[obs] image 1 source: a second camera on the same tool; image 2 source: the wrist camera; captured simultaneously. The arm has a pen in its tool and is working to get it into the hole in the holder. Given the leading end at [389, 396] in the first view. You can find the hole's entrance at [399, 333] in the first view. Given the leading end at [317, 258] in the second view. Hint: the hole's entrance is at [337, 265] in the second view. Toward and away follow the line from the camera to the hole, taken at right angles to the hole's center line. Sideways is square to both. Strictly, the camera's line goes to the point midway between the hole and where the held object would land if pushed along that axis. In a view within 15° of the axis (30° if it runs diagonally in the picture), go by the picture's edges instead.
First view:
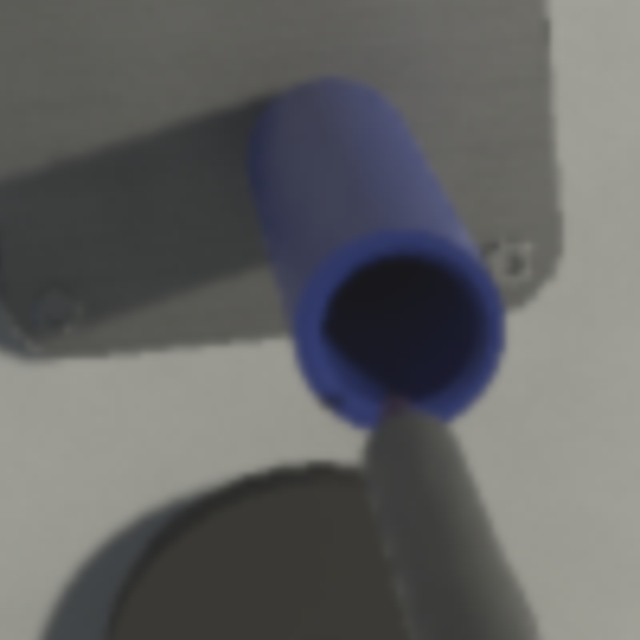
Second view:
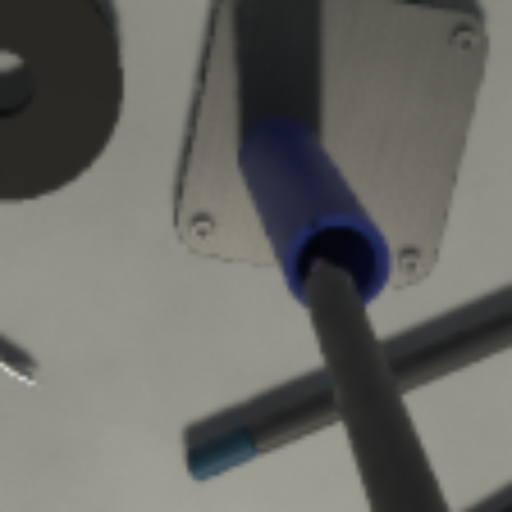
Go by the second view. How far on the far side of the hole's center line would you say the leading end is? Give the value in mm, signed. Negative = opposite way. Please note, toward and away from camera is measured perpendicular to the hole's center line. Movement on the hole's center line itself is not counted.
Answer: -3.5
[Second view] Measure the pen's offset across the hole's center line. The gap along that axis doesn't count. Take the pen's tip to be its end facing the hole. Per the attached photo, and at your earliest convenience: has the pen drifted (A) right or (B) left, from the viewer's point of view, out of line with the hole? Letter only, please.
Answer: B
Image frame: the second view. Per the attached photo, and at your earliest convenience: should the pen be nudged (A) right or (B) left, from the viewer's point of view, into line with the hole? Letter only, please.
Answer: A
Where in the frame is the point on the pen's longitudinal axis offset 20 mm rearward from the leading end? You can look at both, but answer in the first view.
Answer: [421, 487]
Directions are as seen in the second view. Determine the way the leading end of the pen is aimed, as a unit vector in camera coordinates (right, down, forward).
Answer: [-0.03, -0.31, 0.95]
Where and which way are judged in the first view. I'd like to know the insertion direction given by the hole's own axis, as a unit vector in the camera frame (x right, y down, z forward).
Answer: [-0.02, -0.27, 0.96]
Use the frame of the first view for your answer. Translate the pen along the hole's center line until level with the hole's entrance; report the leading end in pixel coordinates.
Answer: [385, 385]
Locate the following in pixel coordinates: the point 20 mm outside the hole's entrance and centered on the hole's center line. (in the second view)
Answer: [361, 310]
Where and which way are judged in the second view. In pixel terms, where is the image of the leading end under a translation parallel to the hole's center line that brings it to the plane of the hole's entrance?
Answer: [313, 251]
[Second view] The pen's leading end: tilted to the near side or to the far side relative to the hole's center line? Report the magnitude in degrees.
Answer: 1° to the far side
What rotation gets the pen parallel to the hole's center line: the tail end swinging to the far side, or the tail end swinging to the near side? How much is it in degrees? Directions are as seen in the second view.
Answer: 1° to the far side
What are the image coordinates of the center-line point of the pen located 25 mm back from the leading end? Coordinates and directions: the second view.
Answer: [338, 317]
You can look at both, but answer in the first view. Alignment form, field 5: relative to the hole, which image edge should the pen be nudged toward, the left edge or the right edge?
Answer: Right edge
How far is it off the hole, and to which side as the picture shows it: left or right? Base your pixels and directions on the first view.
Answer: 2.4 mm to the left
